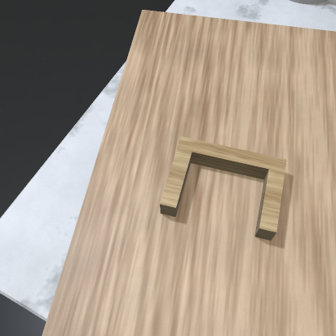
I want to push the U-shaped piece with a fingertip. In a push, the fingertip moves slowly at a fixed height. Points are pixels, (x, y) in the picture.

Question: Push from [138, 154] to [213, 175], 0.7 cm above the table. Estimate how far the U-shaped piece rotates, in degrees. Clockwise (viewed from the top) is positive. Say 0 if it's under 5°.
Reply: 0
